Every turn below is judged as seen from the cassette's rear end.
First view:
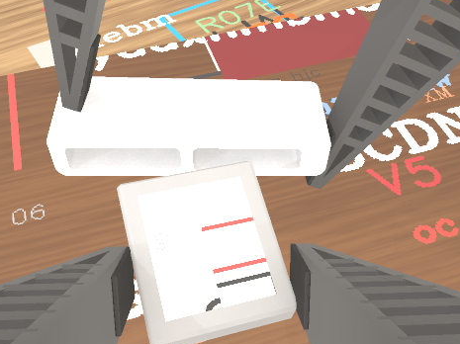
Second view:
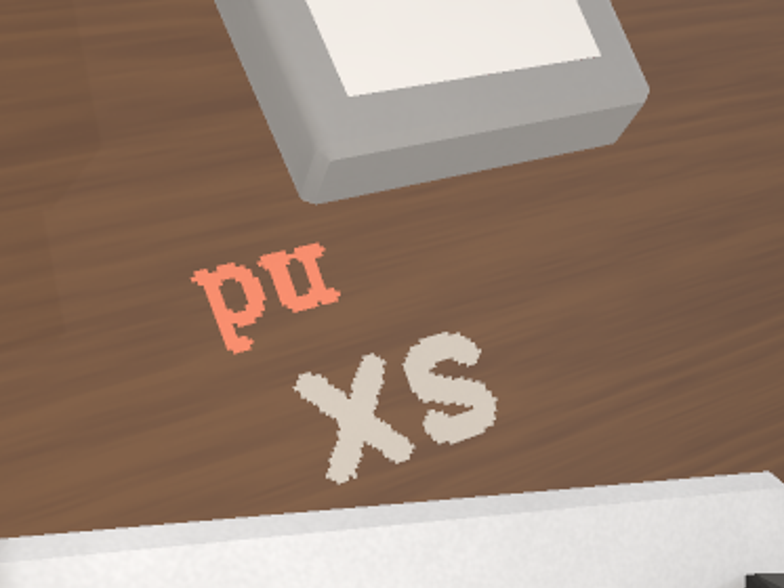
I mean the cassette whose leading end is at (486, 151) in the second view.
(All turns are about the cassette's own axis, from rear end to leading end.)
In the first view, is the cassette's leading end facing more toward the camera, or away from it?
away
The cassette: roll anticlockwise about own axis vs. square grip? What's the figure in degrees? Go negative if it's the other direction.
-2
